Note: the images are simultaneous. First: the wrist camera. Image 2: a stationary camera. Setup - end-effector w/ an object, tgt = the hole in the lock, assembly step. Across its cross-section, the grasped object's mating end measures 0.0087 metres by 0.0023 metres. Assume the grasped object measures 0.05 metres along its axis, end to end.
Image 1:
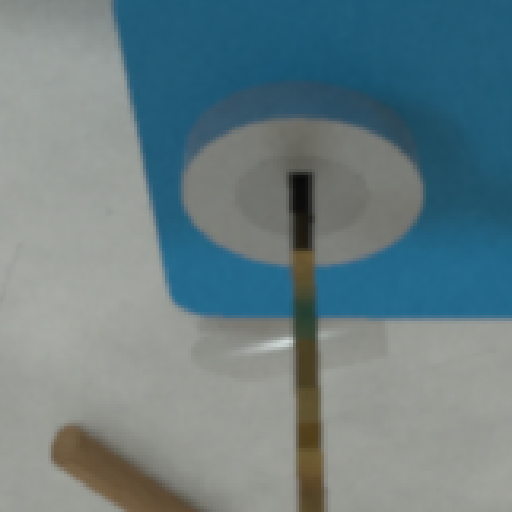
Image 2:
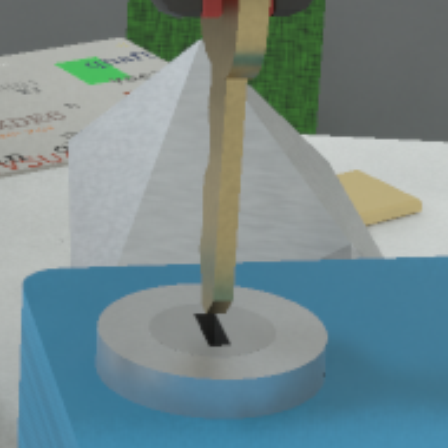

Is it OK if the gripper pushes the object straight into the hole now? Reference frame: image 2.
Yes. It's lined up and straight, so push it straight in.
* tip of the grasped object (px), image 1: [301, 221]
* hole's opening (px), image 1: [301, 197]
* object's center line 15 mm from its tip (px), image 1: [307, 368]
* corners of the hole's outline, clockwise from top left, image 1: [287, 171], [312, 171], [314, 222], [290, 222]
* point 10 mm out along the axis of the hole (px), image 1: [304, 286]
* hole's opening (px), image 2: [212, 329]
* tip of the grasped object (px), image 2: [213, 309]
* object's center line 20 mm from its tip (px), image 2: [223, 146]
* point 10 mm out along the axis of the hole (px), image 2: [217, 249]
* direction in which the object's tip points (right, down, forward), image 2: [-0.04, 0.93, 0.36]
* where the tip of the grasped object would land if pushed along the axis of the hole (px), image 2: [212, 330]
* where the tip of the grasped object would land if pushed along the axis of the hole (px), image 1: [301, 198]
